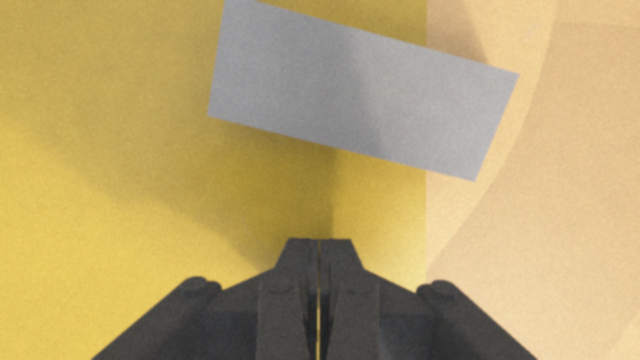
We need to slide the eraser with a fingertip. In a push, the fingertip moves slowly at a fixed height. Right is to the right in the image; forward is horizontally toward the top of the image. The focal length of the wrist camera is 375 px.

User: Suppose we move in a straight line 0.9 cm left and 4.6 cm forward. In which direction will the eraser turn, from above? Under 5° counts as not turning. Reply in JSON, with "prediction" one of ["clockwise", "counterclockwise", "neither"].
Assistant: {"prediction": "clockwise"}

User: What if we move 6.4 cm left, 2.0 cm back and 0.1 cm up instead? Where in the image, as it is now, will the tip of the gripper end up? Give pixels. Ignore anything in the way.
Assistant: (77, 345)

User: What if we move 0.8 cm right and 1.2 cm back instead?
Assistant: (350, 319)
